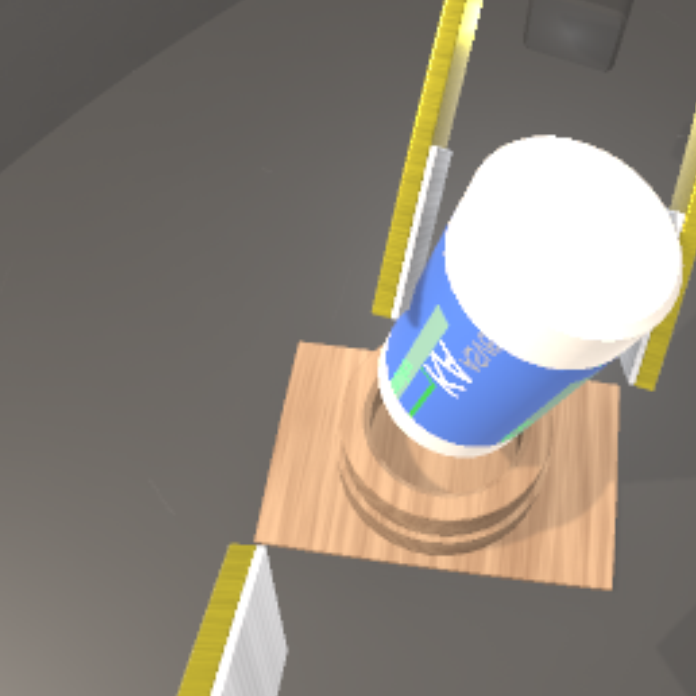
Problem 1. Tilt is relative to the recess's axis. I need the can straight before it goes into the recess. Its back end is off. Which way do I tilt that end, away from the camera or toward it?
Away from the camera.
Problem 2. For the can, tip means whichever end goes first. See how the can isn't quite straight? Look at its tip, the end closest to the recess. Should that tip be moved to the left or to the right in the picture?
Right
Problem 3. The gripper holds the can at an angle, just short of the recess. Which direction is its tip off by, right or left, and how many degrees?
Left, 13 degrees
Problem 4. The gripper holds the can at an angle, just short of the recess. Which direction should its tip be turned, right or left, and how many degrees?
Right, 13 degrees
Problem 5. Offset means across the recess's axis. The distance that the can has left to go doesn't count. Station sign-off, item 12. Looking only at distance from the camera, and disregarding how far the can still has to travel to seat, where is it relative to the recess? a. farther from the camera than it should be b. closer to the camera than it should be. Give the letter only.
a
